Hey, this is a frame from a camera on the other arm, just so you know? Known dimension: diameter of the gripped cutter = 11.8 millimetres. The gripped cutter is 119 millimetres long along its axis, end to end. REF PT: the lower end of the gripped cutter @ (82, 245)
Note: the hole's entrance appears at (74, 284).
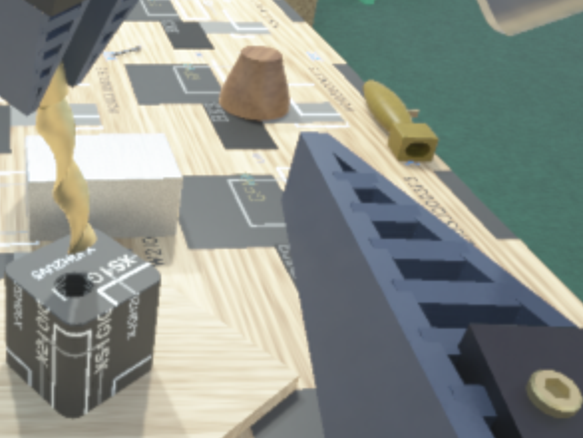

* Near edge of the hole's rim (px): (73, 296)
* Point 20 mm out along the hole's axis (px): (75, 235)
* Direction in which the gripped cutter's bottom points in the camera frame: [0.12, 0.74, 0.66]
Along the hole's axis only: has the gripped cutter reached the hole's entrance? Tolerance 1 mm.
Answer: No
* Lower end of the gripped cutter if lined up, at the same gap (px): (74, 266)
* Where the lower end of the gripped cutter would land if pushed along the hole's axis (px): (81, 263)
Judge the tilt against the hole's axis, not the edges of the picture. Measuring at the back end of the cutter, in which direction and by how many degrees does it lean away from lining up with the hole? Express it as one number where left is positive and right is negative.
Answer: +10°
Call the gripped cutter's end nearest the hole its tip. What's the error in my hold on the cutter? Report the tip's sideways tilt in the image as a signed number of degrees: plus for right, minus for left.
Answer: 10°
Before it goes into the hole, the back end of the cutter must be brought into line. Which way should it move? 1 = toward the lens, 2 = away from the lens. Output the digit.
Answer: 2
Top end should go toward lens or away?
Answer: away
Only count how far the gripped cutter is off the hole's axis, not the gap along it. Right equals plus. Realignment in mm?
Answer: -2 mm
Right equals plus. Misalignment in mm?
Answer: 2 mm
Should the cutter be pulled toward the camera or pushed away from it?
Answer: pulled
